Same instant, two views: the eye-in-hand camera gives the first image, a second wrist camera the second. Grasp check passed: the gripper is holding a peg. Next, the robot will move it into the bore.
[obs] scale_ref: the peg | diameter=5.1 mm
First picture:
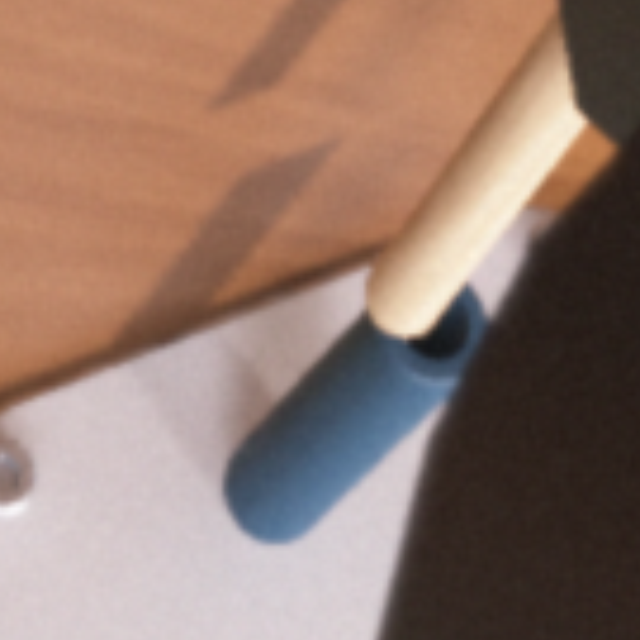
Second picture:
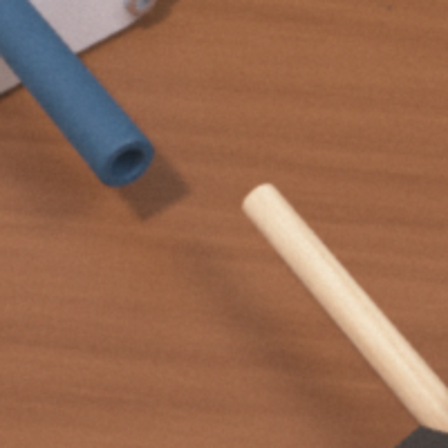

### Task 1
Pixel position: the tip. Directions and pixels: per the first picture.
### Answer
(401, 295)

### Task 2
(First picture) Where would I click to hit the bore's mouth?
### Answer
(435, 322)

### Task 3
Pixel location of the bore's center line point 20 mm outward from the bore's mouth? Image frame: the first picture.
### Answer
(542, 213)

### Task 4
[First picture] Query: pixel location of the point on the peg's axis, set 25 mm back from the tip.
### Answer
(537, 111)

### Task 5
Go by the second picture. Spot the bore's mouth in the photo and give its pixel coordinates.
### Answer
(127, 164)

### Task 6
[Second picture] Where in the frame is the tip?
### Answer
(258, 199)

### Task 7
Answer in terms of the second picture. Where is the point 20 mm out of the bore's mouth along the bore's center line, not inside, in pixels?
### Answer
(206, 258)

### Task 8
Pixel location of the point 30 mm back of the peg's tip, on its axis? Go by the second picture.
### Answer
(397, 363)

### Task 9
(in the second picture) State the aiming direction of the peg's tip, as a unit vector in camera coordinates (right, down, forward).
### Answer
[-0.62, -0.62, 0.48]

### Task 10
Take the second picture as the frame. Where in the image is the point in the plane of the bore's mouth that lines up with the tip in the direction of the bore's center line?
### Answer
(190, 123)

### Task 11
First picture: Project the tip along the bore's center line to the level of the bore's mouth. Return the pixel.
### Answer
(316, 387)

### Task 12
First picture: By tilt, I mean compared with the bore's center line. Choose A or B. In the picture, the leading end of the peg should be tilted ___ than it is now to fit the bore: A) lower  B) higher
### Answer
B

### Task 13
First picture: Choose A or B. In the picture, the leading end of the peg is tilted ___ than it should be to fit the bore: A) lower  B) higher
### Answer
A

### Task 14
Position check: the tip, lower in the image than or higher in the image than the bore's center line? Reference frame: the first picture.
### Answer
Lower

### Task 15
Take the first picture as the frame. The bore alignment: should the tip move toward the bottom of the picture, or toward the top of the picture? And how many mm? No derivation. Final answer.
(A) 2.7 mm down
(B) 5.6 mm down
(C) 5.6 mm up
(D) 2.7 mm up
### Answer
C

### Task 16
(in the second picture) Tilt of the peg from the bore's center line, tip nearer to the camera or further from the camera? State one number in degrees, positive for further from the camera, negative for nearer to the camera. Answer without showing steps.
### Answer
-3.7
